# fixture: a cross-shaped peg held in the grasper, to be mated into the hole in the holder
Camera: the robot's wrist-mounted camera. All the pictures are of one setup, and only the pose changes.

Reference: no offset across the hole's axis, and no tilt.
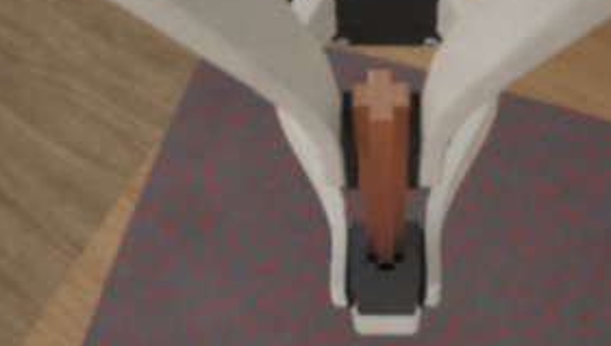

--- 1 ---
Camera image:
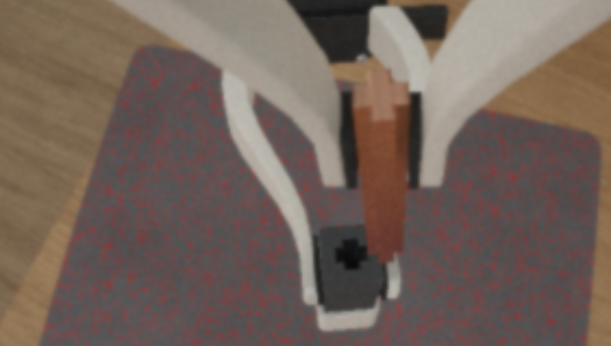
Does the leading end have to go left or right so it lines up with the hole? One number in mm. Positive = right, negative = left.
-8.0
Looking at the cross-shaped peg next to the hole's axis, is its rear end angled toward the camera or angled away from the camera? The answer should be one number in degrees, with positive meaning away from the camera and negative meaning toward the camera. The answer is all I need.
-1.6
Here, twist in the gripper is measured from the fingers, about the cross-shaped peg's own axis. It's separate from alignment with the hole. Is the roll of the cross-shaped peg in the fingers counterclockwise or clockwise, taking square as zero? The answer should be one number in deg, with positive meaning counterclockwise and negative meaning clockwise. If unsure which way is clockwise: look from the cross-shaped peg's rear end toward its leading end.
4.4
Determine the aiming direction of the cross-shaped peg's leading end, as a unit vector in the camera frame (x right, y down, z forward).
[0.02, 0.37, 0.93]

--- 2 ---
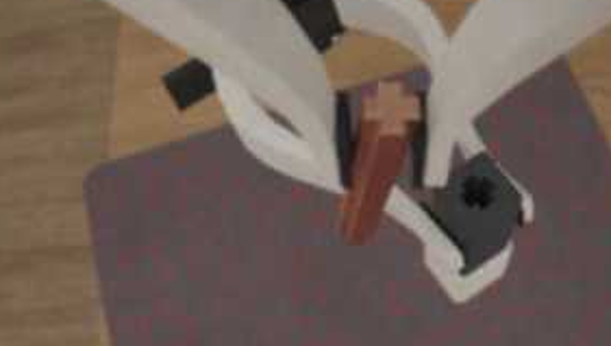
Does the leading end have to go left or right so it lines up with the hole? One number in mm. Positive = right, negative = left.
30.1
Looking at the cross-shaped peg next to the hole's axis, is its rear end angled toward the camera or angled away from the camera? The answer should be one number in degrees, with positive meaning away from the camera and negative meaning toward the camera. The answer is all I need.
-7.3
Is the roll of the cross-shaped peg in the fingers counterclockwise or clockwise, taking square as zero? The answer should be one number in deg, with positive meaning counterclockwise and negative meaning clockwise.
2.2
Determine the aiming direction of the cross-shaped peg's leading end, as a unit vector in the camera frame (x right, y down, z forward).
[-0.10, 0.29, 0.95]
